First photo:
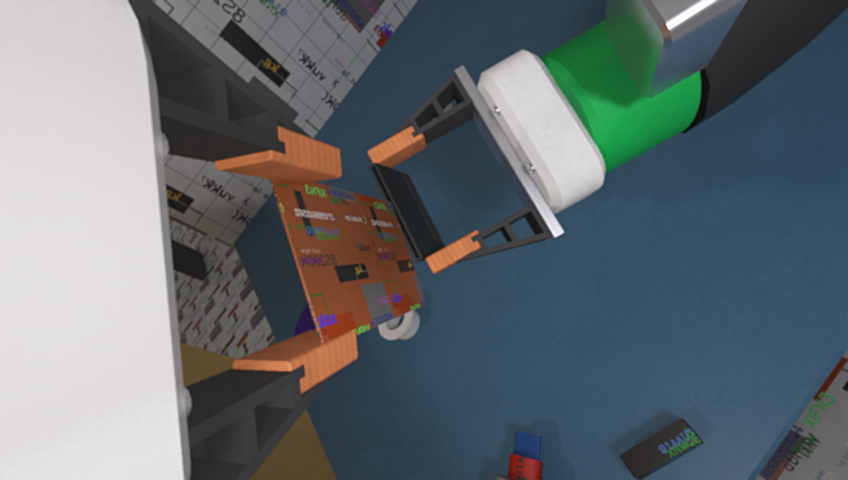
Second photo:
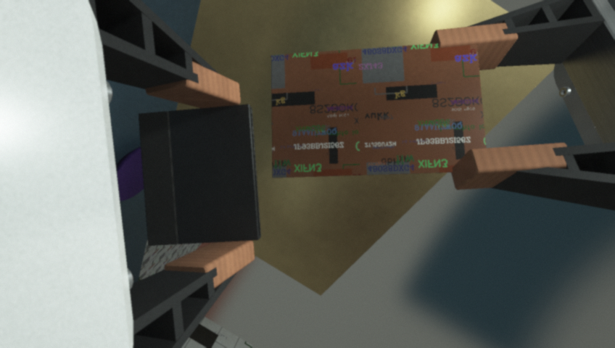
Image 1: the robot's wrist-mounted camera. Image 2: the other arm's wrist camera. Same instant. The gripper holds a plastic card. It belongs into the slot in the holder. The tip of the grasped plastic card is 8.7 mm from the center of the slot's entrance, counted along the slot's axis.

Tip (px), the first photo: [408, 252]
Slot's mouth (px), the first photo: [394, 211]
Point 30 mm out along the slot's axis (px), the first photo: [368, 208]
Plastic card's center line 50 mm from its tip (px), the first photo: [358, 254]
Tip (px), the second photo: [271, 115]
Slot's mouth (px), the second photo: [255, 172]
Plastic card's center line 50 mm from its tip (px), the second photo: [390, 109]
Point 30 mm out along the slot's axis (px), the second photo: [324, 167]
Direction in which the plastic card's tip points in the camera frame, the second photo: [-1.00, 0.03, 0.09]
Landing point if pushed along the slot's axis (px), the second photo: [251, 117]
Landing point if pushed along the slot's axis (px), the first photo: [414, 251]

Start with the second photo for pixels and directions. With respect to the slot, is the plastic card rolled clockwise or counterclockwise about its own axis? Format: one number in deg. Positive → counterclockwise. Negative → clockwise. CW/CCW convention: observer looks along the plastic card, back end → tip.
-6.6

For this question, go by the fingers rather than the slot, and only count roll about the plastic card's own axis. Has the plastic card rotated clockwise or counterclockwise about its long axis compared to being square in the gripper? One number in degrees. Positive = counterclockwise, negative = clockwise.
16.3

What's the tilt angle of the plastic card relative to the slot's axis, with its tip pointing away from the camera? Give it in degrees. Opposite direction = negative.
1.2

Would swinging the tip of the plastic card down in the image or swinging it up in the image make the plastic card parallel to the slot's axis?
Down

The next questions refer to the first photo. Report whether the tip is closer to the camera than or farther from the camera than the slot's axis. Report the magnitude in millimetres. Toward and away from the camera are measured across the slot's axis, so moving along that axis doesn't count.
Closer, 11.0 mm

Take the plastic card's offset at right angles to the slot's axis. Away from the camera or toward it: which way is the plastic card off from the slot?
toward
